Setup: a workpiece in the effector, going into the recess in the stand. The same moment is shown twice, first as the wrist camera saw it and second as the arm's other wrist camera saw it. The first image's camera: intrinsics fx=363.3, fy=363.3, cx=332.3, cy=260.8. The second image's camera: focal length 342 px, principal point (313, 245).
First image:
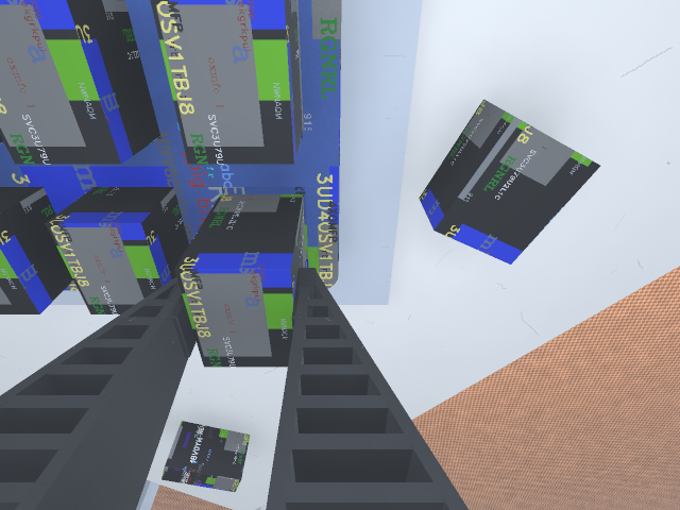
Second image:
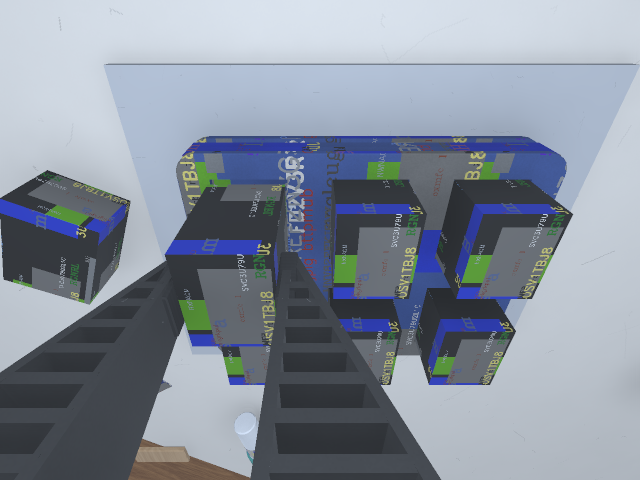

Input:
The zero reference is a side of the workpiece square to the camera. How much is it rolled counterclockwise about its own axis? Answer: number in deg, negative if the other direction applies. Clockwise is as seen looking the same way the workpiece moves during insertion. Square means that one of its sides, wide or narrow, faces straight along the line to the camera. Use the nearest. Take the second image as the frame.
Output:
19

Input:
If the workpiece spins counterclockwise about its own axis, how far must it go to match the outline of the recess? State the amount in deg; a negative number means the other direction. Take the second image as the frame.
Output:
0

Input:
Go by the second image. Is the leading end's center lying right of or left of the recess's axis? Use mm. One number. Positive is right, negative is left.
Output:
-0.2
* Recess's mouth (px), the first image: (268, 232)
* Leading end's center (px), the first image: (267, 239)
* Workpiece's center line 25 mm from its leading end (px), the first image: (257, 271)
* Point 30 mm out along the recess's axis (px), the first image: (257, 269)
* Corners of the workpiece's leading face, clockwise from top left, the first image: (220, 194), (302, 194), (307, 278), (236, 278)
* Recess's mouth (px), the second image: (253, 222)
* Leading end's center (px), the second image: (251, 226)
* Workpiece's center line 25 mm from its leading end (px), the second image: (242, 256)
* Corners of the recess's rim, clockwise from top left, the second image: (209, 179), (287, 179), (290, 258), (223, 258)
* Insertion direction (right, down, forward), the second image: [0.00, -0.56, 0.83]
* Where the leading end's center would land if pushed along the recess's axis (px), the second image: (253, 221)
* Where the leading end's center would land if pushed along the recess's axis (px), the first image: (268, 233)
